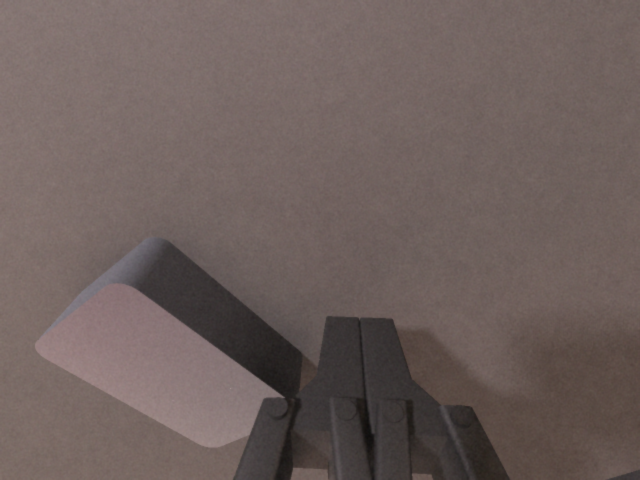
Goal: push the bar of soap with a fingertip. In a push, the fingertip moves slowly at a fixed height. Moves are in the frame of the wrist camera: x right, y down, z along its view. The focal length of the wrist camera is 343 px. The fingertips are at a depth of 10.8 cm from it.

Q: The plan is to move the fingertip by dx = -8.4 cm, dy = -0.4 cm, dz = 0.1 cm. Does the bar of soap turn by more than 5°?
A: Yes.
